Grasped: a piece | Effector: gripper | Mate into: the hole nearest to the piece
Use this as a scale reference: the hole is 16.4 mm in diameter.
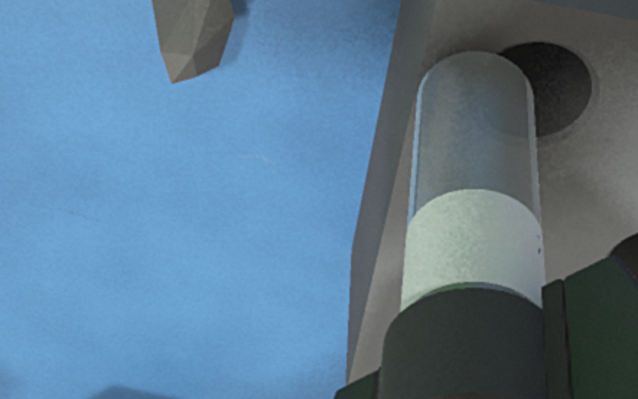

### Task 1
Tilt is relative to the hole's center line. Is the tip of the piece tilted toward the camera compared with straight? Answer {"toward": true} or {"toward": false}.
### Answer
{"toward": false}
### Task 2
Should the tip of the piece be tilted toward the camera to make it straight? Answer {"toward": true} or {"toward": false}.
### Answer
{"toward": true}
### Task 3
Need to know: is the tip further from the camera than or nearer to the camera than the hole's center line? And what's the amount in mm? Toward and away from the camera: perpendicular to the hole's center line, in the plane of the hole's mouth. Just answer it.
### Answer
2.4 mm nearer
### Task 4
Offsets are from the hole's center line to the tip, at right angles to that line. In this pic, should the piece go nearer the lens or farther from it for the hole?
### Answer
Farther
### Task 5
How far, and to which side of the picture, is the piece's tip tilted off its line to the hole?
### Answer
2° to the right
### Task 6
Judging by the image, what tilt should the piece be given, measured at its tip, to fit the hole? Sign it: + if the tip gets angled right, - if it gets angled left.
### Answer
-2°
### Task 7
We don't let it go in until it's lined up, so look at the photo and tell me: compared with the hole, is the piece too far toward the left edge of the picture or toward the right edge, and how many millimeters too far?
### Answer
Toward the left edge, 8.0 mm
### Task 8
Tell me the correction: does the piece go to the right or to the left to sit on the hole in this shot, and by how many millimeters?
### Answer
To the right, 8.0 millimeters
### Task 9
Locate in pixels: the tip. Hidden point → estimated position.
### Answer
(475, 99)
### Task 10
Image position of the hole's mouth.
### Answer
(534, 96)
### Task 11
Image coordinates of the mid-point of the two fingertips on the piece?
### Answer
(480, 338)
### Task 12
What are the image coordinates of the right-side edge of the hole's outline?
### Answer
(592, 90)
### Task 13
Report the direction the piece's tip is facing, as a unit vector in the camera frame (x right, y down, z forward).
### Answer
[0.00, -0.74, 0.67]
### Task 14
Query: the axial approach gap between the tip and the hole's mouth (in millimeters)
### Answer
2.1
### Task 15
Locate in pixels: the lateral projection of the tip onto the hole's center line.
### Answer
(535, 106)
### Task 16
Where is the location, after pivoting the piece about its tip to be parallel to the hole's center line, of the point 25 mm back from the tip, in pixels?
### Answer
(484, 231)
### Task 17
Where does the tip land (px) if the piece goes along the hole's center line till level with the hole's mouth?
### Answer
(474, 89)
